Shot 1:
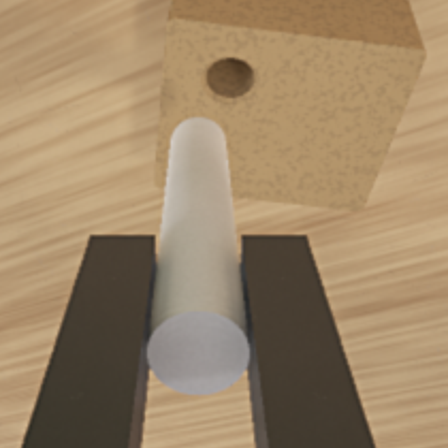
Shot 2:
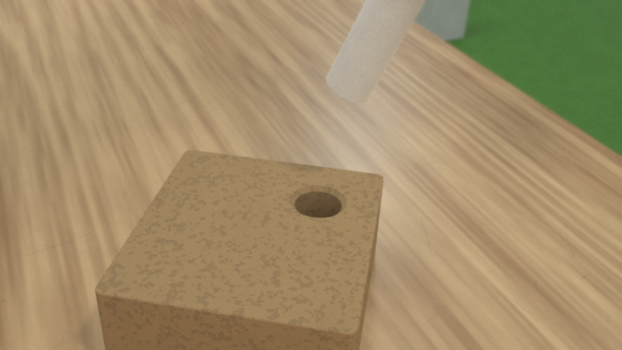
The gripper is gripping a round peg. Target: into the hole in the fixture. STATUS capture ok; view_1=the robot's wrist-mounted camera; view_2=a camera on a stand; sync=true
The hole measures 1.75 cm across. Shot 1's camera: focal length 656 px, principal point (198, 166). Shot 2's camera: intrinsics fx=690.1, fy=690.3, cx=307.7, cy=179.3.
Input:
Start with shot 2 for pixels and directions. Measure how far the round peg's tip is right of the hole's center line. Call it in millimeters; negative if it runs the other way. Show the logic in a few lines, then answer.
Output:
Leading end at (347, 87), hole at (318, 201)
Gap along the axis ≈ 42.1 mm
Pushed straight in, it lands at (340, 189)
Its miss has a component of 20.8 px right
Scale that way ≈ 2.69 px/mm
Offset = 20.8 / 2.69 = 7.7 mm
Final answer: 7.7
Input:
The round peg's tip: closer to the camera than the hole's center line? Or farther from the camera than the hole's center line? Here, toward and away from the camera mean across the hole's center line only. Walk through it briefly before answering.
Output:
Shot 2: leading end at (347, 87), hole at (318, 201)
Shot 1: leading end at (198, 143), hole at (230, 81)
Let g be the gap along the axis, d the offset away from shot 2's camera, and s the offset to the right in shot 2
s ≈ 7.7 mm
In shot 2 it looks 39.3 mm out along the axis: 0.82 g + 0.57 d - 0.01 s = 39.3
In shot 1 it looks -8.6 mm across the axis (right is positive): -1.0 d - 0.02 s = -8.6
Solving: g = 42.1 mm, d = 8.4 mm
Final answer: Farther
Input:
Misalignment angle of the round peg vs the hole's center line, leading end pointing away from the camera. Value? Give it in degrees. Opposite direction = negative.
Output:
4
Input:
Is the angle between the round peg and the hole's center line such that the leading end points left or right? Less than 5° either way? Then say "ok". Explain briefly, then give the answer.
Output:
Leading end at (347, 87)
30 mm back along its center line: (388, 13)
If it were straight, that would be at (354, 2)
The difference has a component of 34.8 px right
At about 3.14 px/mm, that's 34.8 / 3.14 = 11.1 mm
Its back end leans asin(11.1 / 30) = 22° that way, so its leading end points left
Final answer: Left
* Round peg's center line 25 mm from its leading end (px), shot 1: (198, 175)
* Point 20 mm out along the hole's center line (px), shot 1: (228, 117)
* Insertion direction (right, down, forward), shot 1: [0.06, -0.69, 0.72]
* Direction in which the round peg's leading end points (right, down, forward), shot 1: [0.00, -0.37, 0.93]
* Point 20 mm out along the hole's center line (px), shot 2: (320, 154)
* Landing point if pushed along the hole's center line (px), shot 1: (206, 62)
